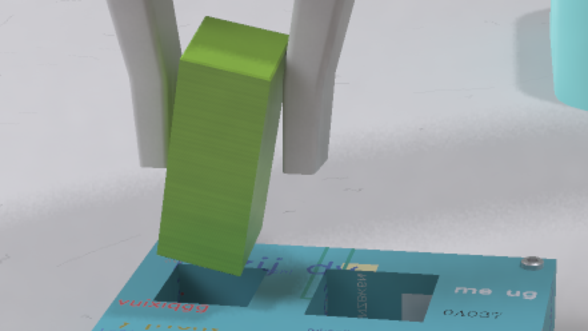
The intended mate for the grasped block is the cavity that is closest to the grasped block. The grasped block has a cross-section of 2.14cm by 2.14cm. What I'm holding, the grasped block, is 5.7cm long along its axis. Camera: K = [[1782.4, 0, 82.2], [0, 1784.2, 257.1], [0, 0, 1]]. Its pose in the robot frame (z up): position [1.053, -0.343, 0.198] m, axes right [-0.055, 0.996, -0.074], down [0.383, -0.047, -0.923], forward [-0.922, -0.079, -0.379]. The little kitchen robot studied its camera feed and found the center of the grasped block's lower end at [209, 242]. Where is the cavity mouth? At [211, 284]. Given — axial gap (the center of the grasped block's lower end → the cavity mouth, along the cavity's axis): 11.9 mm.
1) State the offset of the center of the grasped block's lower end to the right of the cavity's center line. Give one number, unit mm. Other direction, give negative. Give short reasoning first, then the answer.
Bottom at [209, 242], cavity at [211, 284]
Gap along the axis ≈ 11.9 mm
Pushed straight in, it lands at [211, 286]
Its miss has a component of 0.2 px right
Scale that way ≈ 3.97 px/mm
Offset = 0.2 / 3.97 = 0.1 mm
=> 0.1
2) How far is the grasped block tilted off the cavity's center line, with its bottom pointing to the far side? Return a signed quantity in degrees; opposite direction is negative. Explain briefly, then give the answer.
If it were straight, the grasped block would be seen about 68° from end-on
It's seen about 53° from end-on
Its rear end leans 68 - 53 = 15° to the near side, so its bottom points to the far side
=> 15
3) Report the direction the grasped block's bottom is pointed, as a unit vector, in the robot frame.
[-0.26, -0.15, -0.95]
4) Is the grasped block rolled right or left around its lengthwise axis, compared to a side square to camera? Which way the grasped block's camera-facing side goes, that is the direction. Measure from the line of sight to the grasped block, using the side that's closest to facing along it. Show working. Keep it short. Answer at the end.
Across its bottom, its midline runs from [170, 232] to [249, 252]
Square to the camera, that would run from [169, 236] to [250, 248]
So it's rolled about 11° left
=> Left
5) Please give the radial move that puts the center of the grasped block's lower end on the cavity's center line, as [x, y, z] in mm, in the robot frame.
[-1.1, -0.1, 0.0]
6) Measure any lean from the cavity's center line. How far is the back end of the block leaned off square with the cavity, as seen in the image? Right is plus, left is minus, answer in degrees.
9°
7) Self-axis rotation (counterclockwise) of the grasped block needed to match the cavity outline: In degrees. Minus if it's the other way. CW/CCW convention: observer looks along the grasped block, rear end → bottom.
1
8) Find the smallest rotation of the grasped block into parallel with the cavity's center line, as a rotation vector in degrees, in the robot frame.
[9, -15, 0]
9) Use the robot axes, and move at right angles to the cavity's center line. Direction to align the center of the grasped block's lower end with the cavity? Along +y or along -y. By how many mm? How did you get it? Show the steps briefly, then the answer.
Move right ≈ -0.1 mm, along [-0.01, 1.00, 0.00]
Move to the far side ≈ 1.1 mm, along [-1.00, -0.01, 0.00]
y: -0.1 × 1.0 + 1.1 × -0.01 = -0.1 mm
=> 0.1 mm -y
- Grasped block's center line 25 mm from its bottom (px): [221, 160]
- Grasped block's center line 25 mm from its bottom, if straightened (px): [204, 147]
